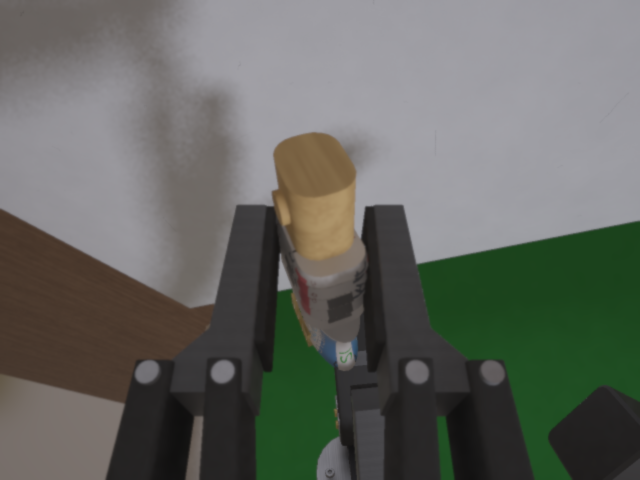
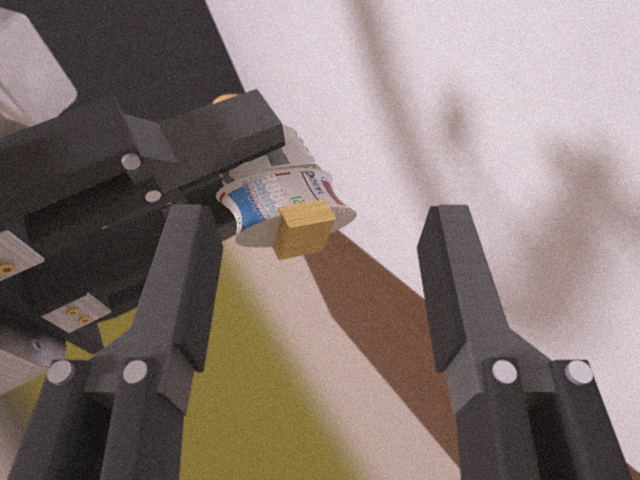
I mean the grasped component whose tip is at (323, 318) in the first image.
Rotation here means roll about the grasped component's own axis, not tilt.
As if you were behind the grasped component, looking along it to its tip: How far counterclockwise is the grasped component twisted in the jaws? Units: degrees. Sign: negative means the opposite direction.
20
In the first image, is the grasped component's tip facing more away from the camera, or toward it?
away
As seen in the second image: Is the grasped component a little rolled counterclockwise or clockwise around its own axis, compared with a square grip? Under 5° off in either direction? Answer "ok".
clockwise
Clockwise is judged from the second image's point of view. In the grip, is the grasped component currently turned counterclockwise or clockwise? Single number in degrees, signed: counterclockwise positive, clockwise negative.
-20
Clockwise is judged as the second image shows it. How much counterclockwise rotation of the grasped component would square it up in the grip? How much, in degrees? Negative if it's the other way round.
20
